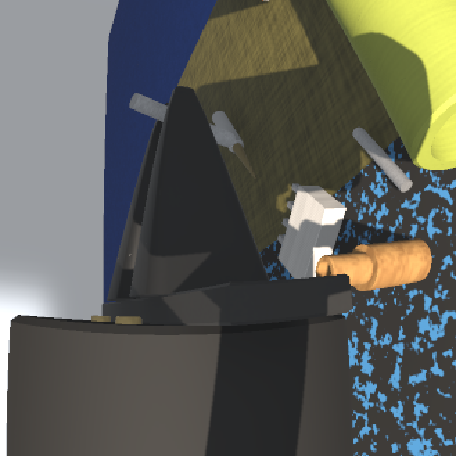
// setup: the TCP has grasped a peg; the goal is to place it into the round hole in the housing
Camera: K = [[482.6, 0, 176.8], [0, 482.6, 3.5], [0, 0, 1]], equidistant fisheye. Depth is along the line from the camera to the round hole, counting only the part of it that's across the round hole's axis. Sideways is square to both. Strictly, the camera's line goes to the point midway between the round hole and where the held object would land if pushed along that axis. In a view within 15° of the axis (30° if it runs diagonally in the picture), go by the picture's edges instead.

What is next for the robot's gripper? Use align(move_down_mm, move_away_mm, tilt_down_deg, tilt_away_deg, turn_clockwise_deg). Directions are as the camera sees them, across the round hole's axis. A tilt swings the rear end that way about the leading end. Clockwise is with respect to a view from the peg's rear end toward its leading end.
align(36.0, -19.3, 13, 13, 0)
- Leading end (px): (233, 141)
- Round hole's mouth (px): (324, 272)
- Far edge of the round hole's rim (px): (317, 271)
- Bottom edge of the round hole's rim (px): (323, 283)
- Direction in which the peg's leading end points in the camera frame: [0.83, 0.44, 0.34]
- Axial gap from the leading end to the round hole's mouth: 18.9 mm
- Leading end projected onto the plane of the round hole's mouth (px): (291, 145)
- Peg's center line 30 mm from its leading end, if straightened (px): (129, 131)
